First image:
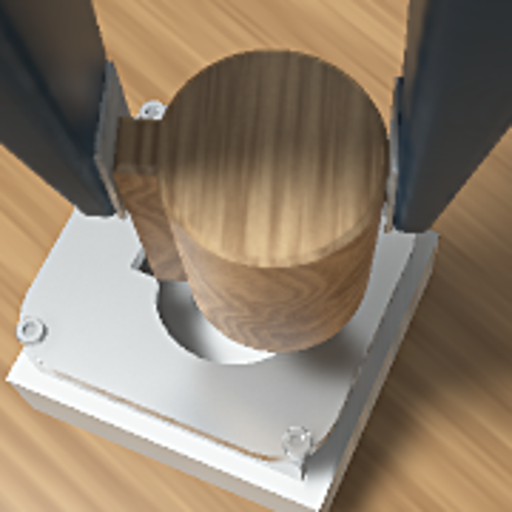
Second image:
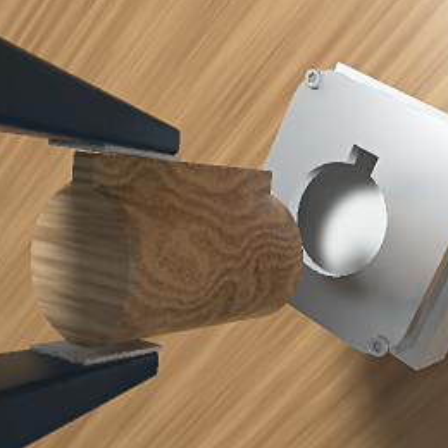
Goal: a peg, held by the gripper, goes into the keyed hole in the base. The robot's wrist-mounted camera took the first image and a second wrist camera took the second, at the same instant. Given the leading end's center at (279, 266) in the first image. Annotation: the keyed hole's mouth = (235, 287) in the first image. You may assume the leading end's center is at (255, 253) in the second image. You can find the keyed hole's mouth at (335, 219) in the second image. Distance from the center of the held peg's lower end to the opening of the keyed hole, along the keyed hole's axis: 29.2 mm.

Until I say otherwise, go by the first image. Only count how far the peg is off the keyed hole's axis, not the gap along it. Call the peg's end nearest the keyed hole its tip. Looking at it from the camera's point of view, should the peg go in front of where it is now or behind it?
behind
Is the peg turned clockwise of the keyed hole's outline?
No.
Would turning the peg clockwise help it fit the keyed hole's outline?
Yes.
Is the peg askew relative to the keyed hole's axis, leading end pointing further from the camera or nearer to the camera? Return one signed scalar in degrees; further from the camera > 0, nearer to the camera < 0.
+5
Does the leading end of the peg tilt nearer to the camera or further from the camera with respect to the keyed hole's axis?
Further
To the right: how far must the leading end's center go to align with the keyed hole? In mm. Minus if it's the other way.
-9.6
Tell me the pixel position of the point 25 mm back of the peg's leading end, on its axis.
(276, 220)
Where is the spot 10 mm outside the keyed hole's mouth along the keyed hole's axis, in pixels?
(232, 270)
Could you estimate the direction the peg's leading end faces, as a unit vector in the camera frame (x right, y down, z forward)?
[-0.07, 0.25, 0.97]
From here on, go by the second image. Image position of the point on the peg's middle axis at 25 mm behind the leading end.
(185, 257)
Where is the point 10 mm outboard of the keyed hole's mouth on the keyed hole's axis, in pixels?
(318, 218)
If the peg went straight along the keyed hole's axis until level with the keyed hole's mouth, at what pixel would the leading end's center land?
(312, 252)
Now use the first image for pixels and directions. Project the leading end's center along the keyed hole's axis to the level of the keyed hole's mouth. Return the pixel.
(285, 319)
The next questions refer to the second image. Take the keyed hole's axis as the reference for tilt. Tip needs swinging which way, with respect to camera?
Away from the camera.
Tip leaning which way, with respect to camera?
Toward the camera.
